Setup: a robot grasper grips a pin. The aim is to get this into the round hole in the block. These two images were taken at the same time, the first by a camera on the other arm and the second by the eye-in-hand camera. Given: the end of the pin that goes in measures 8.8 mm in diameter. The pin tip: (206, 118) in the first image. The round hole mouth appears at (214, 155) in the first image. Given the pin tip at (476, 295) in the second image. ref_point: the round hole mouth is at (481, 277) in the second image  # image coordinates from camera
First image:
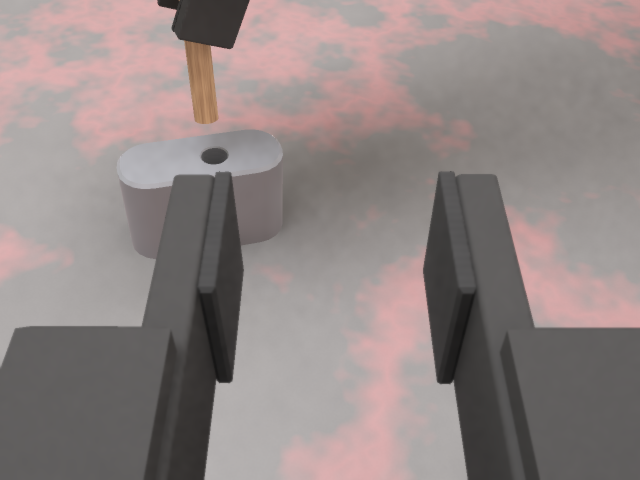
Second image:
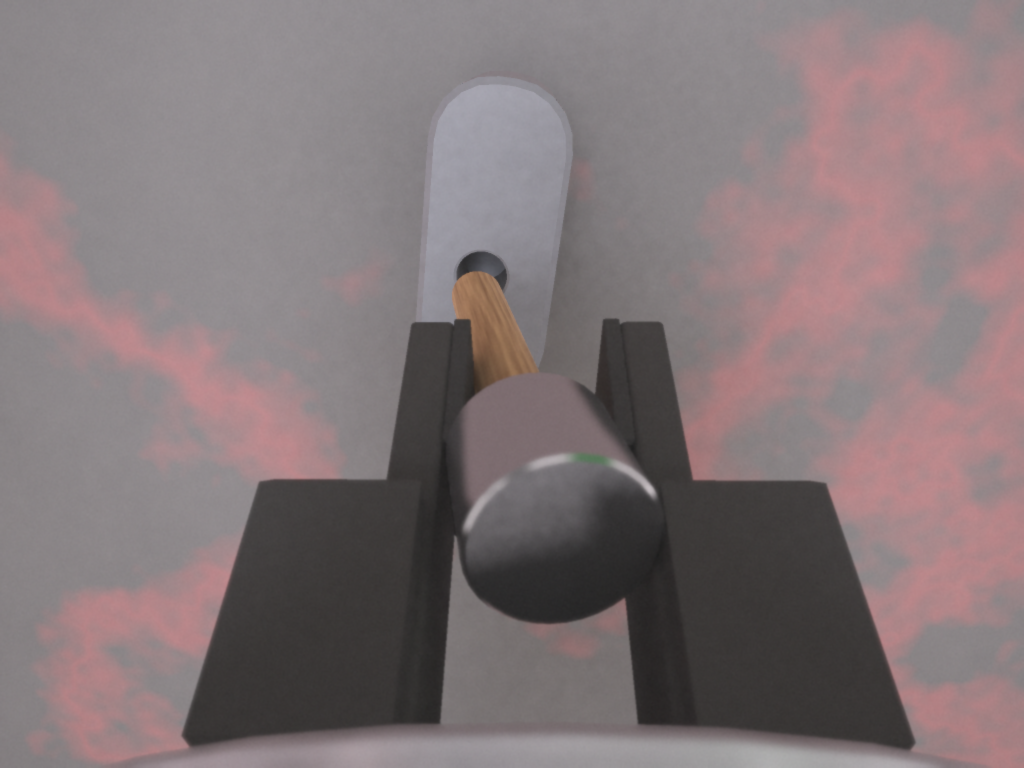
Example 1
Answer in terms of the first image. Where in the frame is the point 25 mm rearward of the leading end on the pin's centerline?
(198, 52)
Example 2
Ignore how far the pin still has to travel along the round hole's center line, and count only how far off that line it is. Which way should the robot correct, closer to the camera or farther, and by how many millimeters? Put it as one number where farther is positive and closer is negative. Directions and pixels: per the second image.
+1.8 mm
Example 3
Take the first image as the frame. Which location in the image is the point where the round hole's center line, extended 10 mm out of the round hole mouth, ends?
(212, 134)
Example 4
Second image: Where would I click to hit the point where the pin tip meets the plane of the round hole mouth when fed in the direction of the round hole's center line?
(482, 268)
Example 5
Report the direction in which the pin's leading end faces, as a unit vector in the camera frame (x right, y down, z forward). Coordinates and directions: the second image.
[-0.15, -0.43, 0.89]
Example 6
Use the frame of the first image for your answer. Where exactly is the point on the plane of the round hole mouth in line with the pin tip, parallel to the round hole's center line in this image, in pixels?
(209, 155)
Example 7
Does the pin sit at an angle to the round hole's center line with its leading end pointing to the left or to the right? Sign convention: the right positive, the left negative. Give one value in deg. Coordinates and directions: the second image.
-10
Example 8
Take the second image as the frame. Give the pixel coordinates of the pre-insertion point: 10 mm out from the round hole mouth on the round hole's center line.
(478, 292)
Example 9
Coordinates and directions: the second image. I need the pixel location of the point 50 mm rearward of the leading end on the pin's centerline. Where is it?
(524, 432)
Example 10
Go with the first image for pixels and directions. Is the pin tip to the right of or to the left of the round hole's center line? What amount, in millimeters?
Left, 1.8 mm
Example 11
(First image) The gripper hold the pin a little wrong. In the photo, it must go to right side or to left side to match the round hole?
Right side
